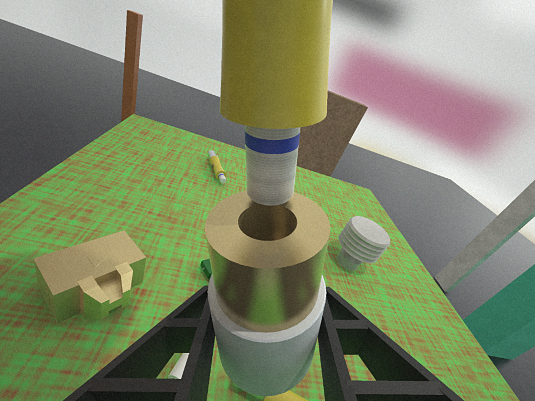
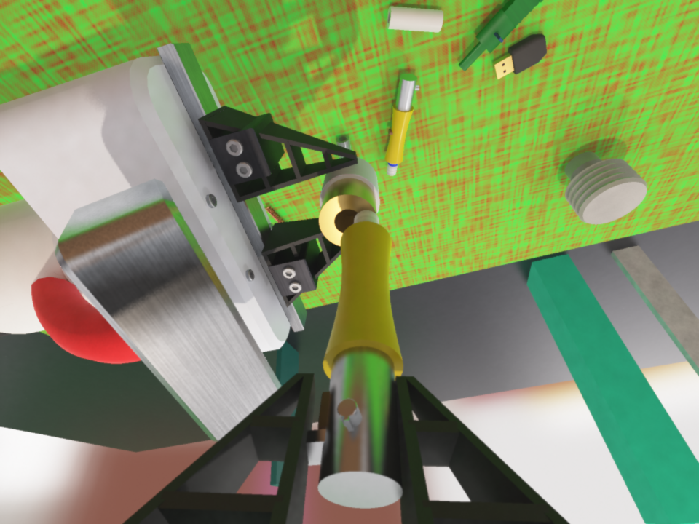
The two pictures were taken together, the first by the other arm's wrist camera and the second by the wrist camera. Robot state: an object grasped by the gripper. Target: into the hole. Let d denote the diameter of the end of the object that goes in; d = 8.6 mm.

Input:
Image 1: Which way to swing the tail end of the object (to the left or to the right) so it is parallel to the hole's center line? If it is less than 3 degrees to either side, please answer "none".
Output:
none
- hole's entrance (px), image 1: (267, 220)
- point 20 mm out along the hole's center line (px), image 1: (268, 93)
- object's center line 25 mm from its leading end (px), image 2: (365, 262)
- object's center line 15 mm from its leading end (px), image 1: (273, 109)
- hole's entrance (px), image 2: (348, 222)
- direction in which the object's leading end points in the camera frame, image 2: [0.05, -0.57, 0.82]
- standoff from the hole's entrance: 1.5 mm
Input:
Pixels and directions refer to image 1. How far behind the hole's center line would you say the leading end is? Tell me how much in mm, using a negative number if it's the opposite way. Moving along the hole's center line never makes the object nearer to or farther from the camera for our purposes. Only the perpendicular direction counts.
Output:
6.5
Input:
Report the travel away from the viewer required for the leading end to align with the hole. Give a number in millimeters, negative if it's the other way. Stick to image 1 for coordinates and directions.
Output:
-6.5
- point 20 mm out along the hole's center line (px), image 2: (345, 252)
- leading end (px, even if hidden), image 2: (366, 221)
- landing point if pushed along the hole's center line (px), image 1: (269, 198)
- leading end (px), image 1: (270, 192)
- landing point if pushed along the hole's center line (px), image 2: (366, 219)
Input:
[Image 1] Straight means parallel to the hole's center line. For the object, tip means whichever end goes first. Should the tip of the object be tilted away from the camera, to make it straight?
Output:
No
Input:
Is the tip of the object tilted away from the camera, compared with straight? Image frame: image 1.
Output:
Yes
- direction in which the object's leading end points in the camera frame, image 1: [-0.03, 0.81, 0.59]
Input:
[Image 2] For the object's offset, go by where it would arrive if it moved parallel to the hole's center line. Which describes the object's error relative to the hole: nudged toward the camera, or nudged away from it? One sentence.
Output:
It's nudged toward the camera.
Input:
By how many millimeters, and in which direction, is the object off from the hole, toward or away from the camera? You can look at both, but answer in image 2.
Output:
1.3 mm toward the camera
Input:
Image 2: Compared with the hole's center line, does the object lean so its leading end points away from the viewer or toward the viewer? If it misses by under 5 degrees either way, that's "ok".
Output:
ok
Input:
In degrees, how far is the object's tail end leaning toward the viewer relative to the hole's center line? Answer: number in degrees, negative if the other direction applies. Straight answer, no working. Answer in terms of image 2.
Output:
-1
